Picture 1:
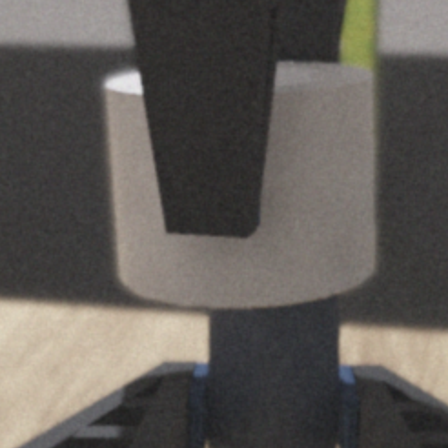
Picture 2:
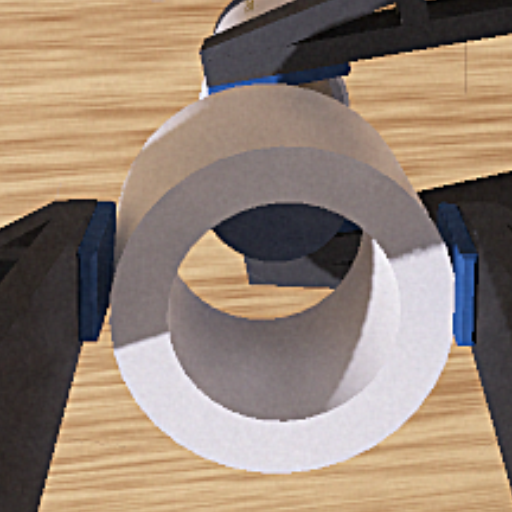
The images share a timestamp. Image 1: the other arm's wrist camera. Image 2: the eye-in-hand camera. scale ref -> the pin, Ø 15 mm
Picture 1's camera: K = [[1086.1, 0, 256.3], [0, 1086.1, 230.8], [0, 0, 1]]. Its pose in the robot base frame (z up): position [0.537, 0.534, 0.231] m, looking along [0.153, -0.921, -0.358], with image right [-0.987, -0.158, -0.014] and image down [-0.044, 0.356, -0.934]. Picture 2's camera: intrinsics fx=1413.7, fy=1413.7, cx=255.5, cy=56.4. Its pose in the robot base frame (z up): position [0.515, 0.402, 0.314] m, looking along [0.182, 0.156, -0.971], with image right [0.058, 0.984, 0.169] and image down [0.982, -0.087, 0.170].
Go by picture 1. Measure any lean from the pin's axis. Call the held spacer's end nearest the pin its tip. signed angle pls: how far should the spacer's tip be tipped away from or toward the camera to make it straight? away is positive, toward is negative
-4°
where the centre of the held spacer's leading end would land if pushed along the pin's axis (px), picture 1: [247, 280]
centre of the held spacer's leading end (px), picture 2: [264, 226]
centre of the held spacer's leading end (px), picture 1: [247, 268]
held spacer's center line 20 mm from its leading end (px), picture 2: [282, 306]
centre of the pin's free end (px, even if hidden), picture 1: [275, 283]
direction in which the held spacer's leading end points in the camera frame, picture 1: [0.04, 0.97, 0.26]
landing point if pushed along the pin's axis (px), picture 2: [264, 222]
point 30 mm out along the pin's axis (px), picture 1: [280, 10]
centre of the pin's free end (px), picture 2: [275, 188]
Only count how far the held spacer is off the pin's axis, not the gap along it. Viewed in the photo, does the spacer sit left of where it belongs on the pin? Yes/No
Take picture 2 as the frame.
Yes
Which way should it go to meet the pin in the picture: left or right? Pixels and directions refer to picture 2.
Right
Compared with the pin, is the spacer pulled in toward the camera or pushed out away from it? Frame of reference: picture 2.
Pushed out
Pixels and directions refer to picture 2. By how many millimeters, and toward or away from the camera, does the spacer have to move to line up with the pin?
3.4 mm toward the camera.
